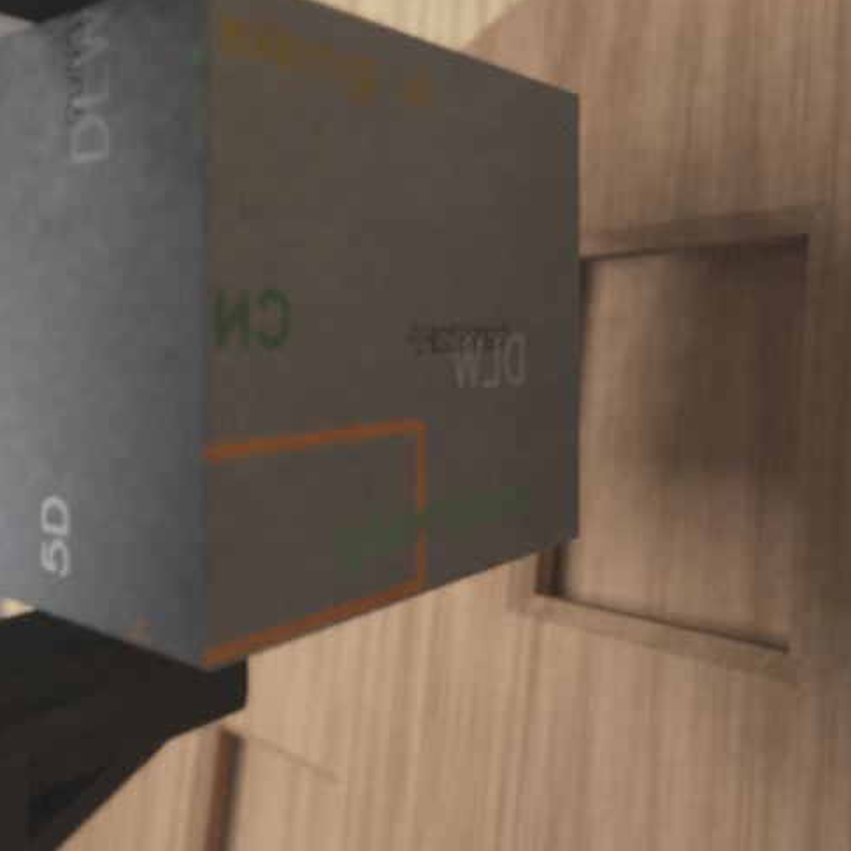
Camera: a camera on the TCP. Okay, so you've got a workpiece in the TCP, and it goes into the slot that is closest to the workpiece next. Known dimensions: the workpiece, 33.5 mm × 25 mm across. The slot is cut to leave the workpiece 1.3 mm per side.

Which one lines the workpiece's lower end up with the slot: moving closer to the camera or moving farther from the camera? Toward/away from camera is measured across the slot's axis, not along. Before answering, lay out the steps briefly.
Leading end at [449, 316], slot at [648, 426]
Gap along the axis ≈ 23.1 mm
Pushed straight in, it lands at [612, 356]
Its miss has a component of 49.8 px farther from the camera
Scale that way ≈ 8.6 px/mm
Offset = 49.8 / 8.6 = 5.8 mm
So: Closer
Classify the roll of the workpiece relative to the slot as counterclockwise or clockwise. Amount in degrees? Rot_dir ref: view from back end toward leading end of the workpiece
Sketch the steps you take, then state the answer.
Across its leading end, its midline runs from [449, 515] to [449, 117]
Matched to the slot, that would run from [453, 515] to [446, 118]
So it's rolled about 1° clockwise
So: Clockwise, 1°
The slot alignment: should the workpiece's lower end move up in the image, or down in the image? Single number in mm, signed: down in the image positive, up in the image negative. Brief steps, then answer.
Leading end at [449, 316], slot at [648, 426]
Gap along the axis ≈ 23.1 mm
Pushed straight in, it lands at [612, 356]
Its miss has a component of 60.7 px up in the image
Scale that way ≈ 10.25 px/mm
Offset = 60.7 / 10.25 = 5.9 mm
So: 5.9
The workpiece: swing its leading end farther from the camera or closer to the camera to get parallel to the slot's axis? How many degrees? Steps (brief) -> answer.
If it were straight, the workpiece would be seen about 46° from end-on
It's seen about 36° from end-on
Its back end leans 46 - 36 = 10° closer to the camera, so its leading end points farther from the camera
So: Closer, 10°
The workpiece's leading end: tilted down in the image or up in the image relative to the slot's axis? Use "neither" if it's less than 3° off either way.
Up
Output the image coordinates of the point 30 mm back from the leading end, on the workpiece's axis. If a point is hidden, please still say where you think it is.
[152, 316]
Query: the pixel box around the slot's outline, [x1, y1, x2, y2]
[521, 227, 798, 655]
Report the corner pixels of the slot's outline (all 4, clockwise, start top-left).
[551, 253], [798, 227], [777, 655], [521, 595]
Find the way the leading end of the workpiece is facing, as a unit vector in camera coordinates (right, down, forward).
[0.63, 0.00, 0.78]
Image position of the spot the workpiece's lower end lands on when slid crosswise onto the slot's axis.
[483, 397]
